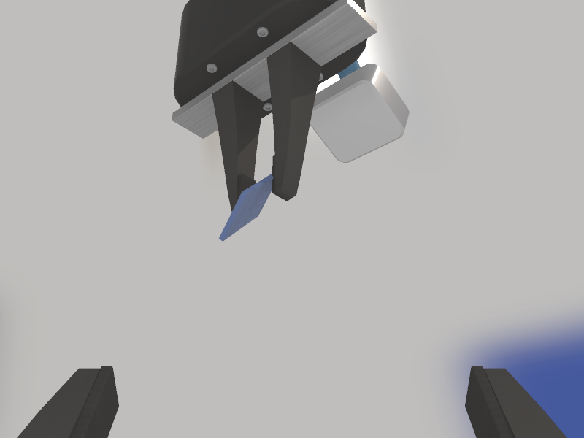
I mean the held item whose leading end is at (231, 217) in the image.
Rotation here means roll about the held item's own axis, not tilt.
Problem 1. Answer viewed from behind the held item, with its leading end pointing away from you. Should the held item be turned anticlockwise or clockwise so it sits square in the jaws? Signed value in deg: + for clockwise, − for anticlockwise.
-31
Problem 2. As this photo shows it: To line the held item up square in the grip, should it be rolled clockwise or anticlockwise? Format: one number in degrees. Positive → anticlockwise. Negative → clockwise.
-31
